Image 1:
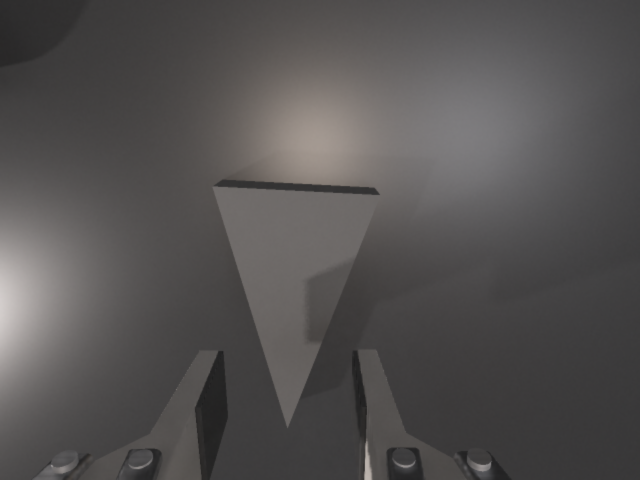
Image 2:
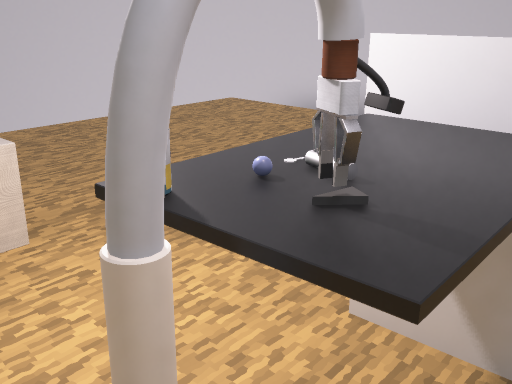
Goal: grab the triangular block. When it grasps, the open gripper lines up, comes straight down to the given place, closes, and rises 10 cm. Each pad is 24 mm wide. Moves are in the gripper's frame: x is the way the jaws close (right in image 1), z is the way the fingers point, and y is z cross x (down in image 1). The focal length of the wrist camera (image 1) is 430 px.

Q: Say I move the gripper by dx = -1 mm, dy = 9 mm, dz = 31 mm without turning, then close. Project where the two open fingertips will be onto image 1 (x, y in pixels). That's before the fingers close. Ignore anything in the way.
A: (240, 355) and (341, 354)

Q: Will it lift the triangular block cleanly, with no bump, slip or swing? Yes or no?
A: Yes

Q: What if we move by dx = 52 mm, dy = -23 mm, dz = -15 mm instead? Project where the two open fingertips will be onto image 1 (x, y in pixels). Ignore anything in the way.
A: (406, 342) and (554, 341)

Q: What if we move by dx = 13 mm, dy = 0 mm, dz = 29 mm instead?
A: (275, 338) and (379, 337)

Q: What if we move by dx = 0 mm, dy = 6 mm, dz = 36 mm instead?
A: (245, 342) and (344, 342)
